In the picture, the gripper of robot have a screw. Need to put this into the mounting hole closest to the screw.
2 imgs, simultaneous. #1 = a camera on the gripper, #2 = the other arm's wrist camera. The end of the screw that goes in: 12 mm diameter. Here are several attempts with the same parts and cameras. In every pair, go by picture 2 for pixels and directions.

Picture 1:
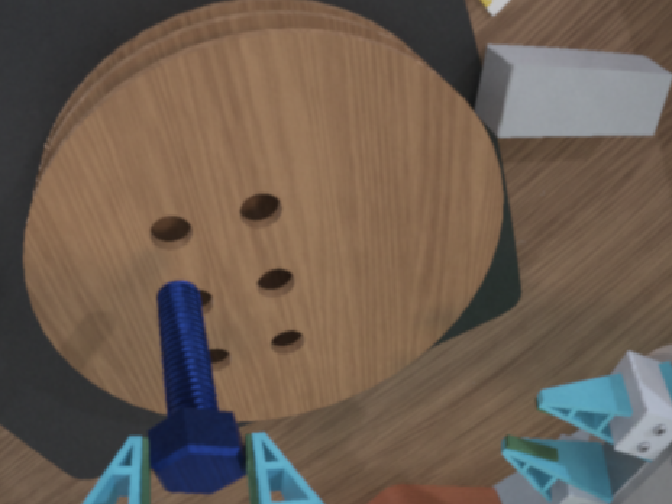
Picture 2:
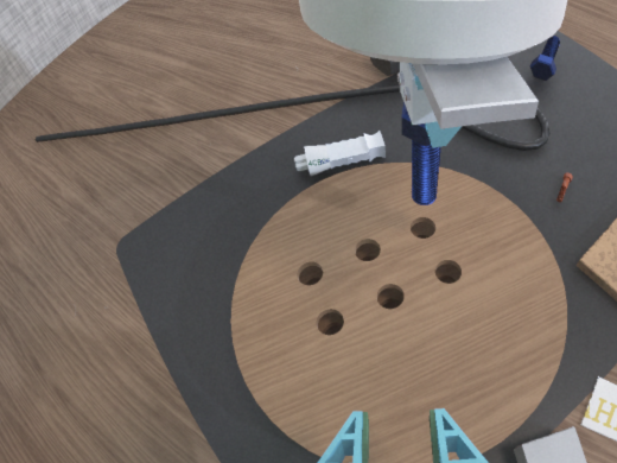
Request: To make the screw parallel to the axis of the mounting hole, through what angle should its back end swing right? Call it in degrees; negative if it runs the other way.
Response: 0

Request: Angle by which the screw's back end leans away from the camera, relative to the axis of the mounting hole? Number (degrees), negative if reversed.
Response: 0
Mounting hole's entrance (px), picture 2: [423, 227]

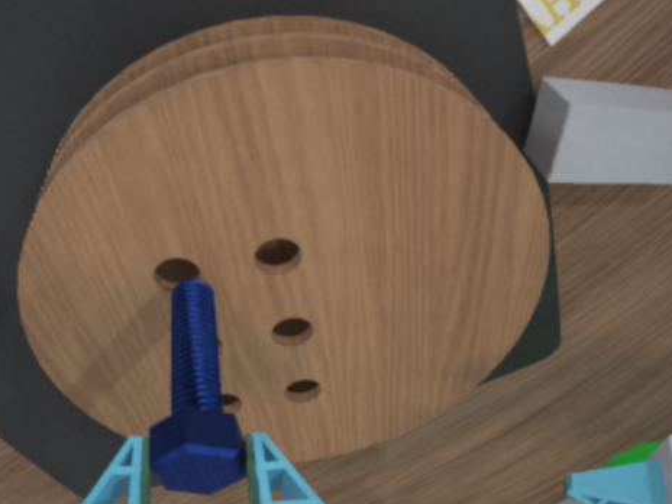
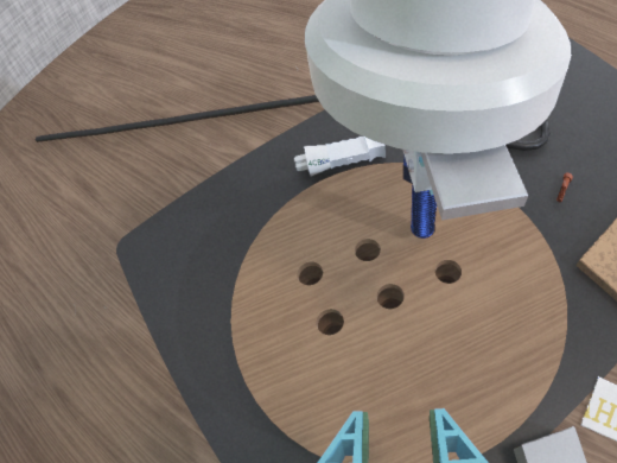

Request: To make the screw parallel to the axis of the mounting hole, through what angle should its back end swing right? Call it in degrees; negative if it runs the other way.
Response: -1

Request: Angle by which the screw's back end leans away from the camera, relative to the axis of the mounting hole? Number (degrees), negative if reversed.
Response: -1
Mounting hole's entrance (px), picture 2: [423, 227]
